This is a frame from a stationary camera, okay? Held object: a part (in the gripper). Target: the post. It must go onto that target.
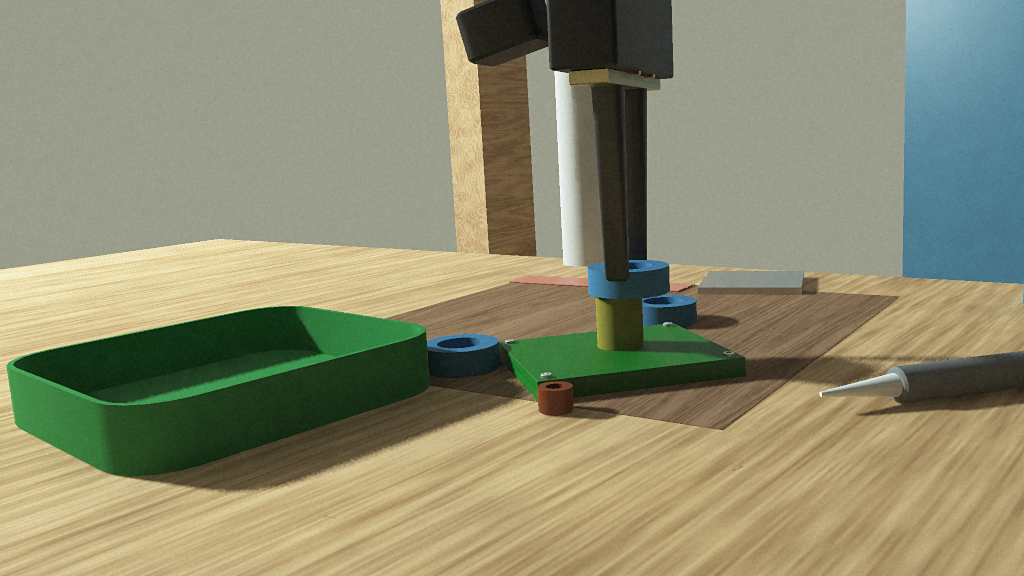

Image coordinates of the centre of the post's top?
(618, 296)
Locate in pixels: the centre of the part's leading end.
(629, 291)
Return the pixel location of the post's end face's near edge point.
(618, 300)
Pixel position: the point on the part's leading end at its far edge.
(628, 285)
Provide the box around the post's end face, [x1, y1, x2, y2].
[595, 292, 642, 300]
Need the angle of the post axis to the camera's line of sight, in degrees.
79°
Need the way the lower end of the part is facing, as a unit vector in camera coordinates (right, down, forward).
[0.06, 0.99, 0.16]
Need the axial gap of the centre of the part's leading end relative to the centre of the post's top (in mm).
2.3 mm
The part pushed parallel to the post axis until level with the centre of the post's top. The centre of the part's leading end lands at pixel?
(629, 296)
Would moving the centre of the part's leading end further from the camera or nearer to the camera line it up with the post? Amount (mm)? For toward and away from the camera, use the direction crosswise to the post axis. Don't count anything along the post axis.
Can't tell exactly from this view: somewhere between 0.0 mm and 11.0 mm further. I'd look again from closer, or from another side.
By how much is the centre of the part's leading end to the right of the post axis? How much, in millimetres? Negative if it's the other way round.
+5.1
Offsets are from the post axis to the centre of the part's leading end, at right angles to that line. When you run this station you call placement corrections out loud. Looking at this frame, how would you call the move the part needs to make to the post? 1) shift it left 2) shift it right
1
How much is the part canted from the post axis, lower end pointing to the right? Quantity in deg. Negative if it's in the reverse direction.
0
